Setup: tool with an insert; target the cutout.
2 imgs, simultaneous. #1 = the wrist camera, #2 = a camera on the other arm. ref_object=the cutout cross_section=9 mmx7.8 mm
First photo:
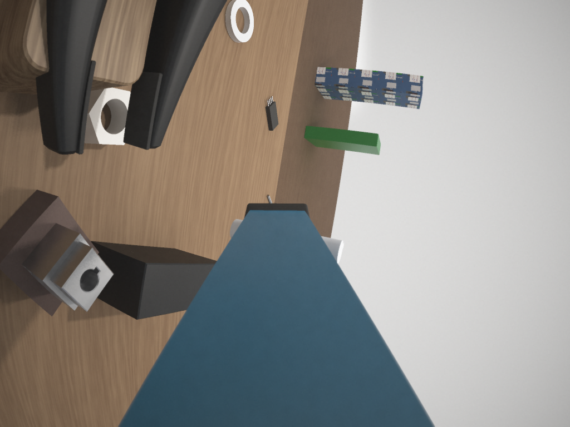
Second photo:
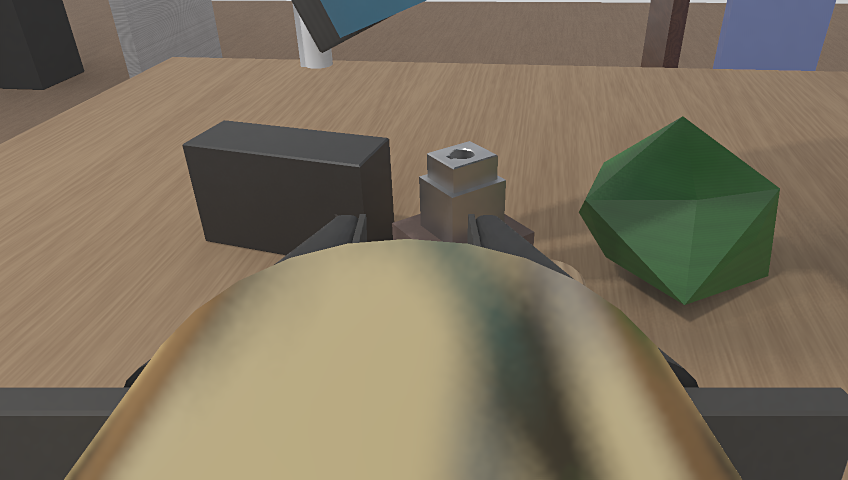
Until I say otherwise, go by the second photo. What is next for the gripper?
Turn the insert 22° anticlockwise, as seen from its rear end. Move the insert 40 mm to the right and 13 mm further from the camera. Then push it straight in.
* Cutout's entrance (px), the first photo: [89, 280]
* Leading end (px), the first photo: [235, 229]
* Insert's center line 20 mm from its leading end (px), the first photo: [288, 241]
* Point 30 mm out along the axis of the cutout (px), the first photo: [152, 313]
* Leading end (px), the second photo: [319, 64]
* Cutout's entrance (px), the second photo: [462, 153]
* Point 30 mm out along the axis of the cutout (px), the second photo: [462, 58]
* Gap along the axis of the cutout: 33 mm
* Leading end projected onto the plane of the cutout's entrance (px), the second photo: [332, 177]
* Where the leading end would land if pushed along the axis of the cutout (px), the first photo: [164, 212]
